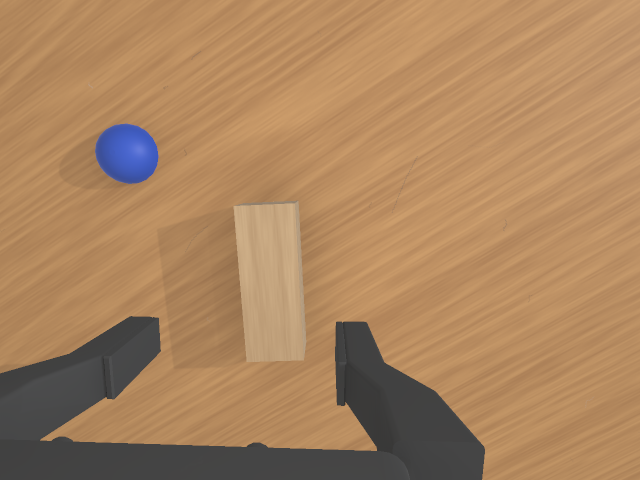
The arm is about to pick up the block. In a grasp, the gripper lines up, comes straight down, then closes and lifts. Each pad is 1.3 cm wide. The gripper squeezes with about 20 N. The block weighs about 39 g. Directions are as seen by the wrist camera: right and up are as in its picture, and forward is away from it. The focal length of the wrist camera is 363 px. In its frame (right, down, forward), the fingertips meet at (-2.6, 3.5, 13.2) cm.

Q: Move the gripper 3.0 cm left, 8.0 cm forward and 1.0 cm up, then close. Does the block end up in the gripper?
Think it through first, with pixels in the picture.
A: Open fingertips: (168, 282) and (277, 284)
Their height above the table: 0.9 cm
Way in: a finger hits the block at (278, 281).
Answer: No

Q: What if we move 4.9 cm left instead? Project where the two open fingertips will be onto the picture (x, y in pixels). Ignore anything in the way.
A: (26, 333) and (199, 337)

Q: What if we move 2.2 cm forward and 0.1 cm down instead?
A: (183, 323) and (333, 327)
